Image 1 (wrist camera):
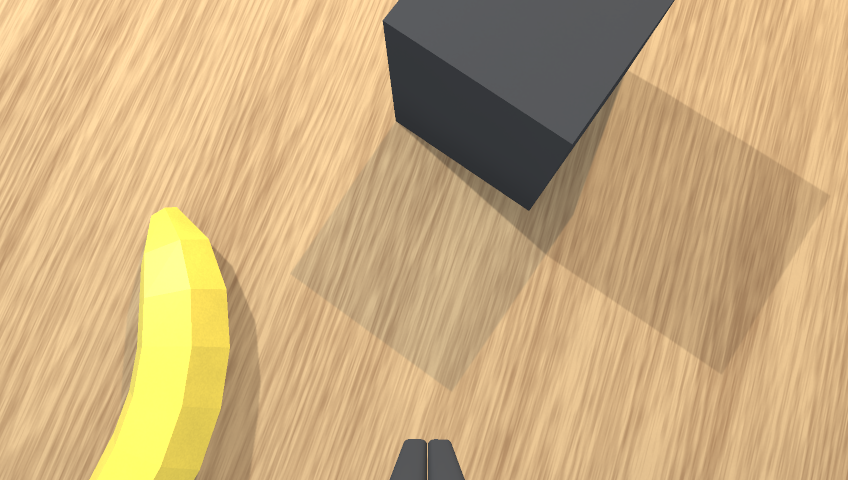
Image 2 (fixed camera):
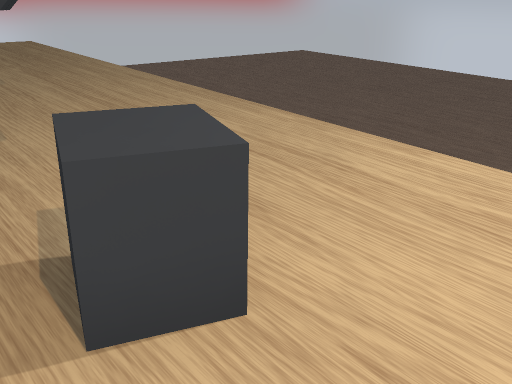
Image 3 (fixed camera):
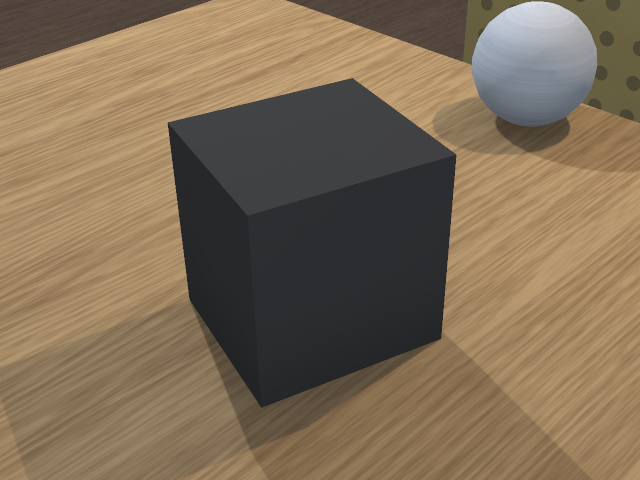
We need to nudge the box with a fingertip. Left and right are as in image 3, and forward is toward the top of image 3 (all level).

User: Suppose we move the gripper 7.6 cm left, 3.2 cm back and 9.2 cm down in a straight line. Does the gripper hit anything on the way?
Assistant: No
